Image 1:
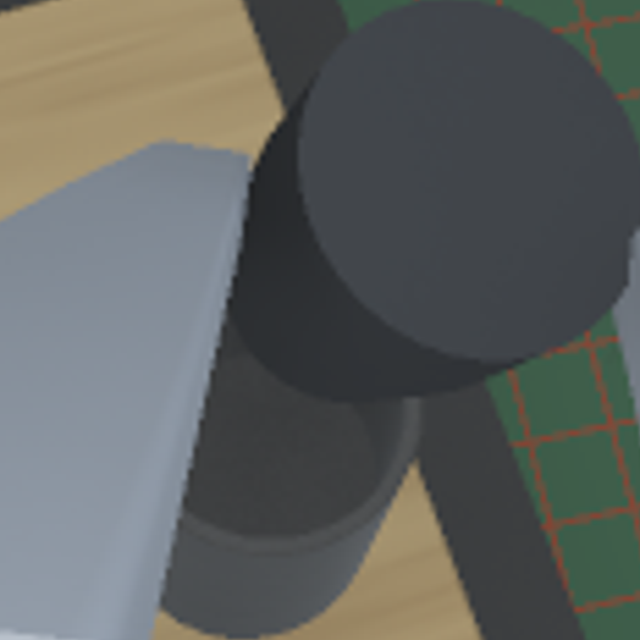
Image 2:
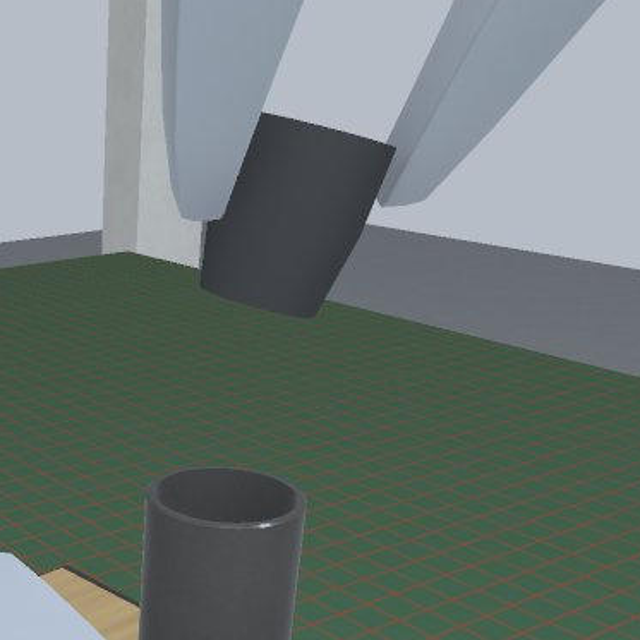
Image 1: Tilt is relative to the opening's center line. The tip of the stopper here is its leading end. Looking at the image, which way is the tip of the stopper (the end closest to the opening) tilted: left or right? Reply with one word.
left

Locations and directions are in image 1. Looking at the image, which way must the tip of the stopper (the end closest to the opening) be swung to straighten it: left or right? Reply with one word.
right

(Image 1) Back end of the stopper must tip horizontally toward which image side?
Left

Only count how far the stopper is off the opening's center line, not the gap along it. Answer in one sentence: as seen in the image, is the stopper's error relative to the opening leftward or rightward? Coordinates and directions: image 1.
Its error is rightward.

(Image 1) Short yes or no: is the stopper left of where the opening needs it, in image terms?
No

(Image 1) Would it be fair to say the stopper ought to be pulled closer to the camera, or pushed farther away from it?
pulled

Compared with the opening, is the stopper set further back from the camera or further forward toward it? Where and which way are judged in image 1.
Further back

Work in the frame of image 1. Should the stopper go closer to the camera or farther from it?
Closer
